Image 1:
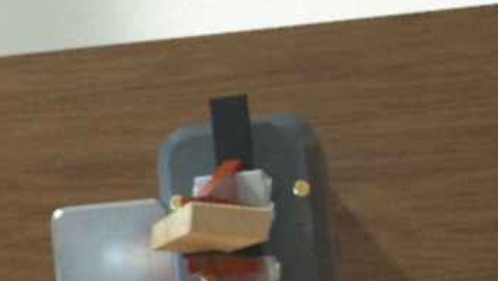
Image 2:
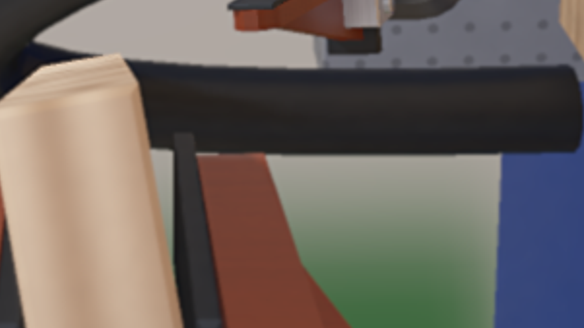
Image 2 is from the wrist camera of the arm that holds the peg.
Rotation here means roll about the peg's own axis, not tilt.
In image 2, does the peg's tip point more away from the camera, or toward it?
away

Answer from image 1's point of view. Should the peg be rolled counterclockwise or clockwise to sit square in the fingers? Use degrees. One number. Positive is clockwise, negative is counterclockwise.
-10

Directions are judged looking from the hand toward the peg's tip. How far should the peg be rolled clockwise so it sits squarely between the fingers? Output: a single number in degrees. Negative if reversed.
+10
